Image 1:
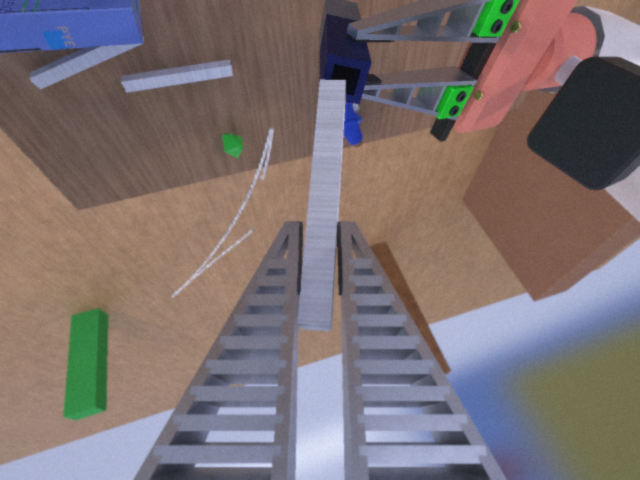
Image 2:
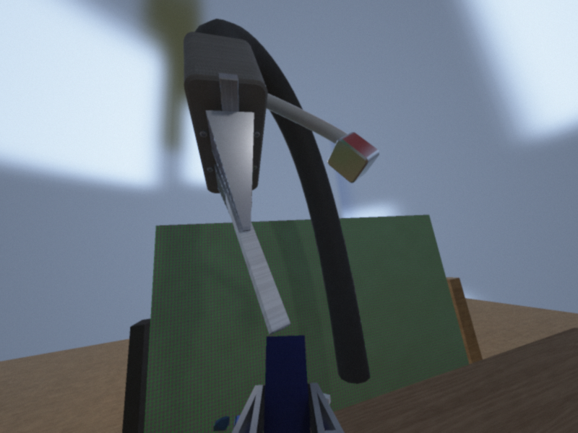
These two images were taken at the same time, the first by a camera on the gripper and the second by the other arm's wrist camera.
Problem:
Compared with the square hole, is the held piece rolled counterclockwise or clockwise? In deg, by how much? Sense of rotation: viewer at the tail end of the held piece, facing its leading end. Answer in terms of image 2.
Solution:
Counterclockwise, 14 degrees

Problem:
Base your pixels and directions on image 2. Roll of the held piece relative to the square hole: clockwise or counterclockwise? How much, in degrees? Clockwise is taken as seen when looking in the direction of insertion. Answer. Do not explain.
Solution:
Counterclockwise, 14 degrees

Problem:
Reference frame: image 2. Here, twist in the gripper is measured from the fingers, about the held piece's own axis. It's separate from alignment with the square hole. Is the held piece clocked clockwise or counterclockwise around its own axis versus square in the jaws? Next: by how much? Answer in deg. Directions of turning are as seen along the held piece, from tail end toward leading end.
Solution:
Counterclockwise, 4 degrees

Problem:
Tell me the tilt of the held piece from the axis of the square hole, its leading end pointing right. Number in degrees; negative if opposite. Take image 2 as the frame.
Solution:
22

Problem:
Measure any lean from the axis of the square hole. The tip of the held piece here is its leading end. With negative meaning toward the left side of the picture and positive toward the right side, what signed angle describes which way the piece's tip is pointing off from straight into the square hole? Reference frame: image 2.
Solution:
+22°

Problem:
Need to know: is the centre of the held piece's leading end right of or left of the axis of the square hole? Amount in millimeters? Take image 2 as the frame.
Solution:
Left, 2.5 mm

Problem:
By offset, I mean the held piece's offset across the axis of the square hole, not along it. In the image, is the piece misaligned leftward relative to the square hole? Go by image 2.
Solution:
Yes

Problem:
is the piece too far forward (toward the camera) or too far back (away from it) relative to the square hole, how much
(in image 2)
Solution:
too far back, 3.8 mm

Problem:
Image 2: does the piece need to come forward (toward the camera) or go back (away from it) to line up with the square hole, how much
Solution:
forward, 3.8 mm
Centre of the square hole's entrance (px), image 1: (344, 80)
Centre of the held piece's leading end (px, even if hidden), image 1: (333, 88)
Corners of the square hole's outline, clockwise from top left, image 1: (334, 63), (361, 69), (354, 95), (328, 90)
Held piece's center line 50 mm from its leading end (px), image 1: (323, 210)
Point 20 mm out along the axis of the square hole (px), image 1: (347, 106)
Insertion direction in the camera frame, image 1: [0.00, -0.74, 0.67]
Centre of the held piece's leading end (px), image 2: (280, 330)
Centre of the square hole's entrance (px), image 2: (285, 335)
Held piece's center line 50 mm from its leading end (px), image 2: (248, 241)
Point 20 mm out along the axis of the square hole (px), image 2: (284, 289)
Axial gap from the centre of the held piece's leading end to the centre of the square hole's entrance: 2.5 mm
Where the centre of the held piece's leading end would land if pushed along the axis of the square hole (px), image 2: (280, 336)
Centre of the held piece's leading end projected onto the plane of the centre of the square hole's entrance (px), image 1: (333, 85)

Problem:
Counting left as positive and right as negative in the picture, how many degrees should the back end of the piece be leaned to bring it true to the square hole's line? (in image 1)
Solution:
-7°
